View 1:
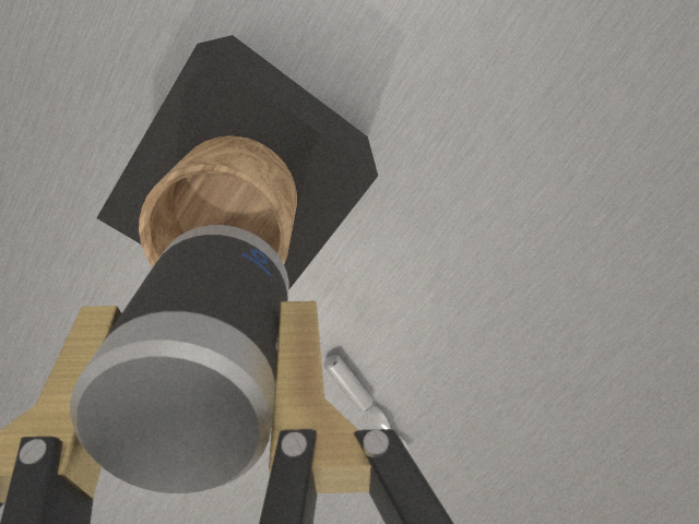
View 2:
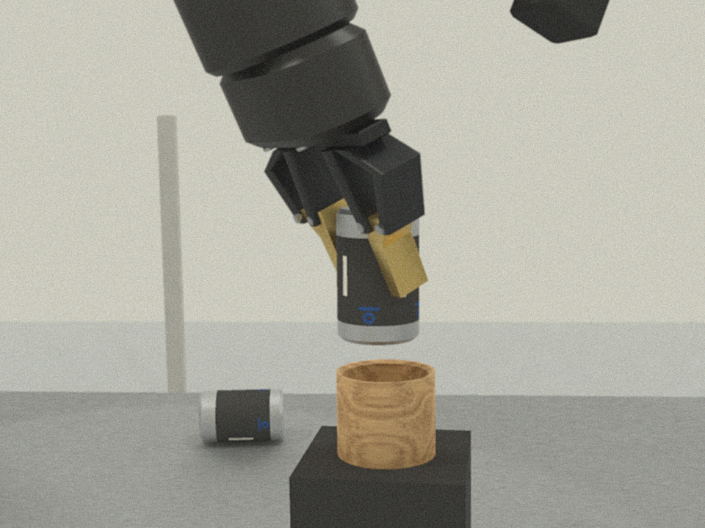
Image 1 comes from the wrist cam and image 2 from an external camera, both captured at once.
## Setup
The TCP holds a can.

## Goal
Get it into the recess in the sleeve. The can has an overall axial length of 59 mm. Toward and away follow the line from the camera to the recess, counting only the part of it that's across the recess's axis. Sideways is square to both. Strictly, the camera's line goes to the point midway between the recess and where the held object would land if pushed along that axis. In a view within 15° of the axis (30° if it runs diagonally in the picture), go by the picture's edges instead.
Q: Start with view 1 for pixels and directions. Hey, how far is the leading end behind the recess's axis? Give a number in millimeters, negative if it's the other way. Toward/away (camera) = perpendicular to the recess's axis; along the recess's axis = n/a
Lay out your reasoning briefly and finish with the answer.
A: View 1: leading end at x=224, y=282, recess at x=214, y=237
View 2: leading end at x=378, y=337, recess at x=385, y=370
Let g be the gap along the axis, d the offset away from view 1's camera, and s the offset to the right in view 1
s ≈ 8.0 mm
In view 1 it looks 10.3 mm out along the axis: 0.44 g + 0.9 d - 0.05 s = 10.3
In view 2 it looks 15.1 mm out along the axis: 0.97 g - 0.01 d - 0.24 s = 15.1
Solving: g = 17.6 mm, d = 3.3 mm
Answer: 3.3

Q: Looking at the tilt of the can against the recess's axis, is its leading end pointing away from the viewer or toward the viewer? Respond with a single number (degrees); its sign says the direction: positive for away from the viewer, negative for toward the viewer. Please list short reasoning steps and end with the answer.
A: If it were straight, the can would be seen about 30° from end-on
It's seen about 29° from end-on
Its rear end leans 30 - 29 = 1° toward the viewer, so its leading end points away from the viewer
Answer: 1

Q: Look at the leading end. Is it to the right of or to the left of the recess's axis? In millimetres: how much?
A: Right, 8.0 mm
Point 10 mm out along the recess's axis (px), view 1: x=207, y=250
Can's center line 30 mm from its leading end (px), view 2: x=378, y=271
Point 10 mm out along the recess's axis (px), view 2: x=385, y=349
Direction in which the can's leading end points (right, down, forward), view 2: [0.01, 0.99, 0.13]
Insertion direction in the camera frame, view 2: [0.02, 0.99, 0.12]
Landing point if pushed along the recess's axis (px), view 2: x=378, y=374
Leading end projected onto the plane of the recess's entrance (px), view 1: x=234, y=257
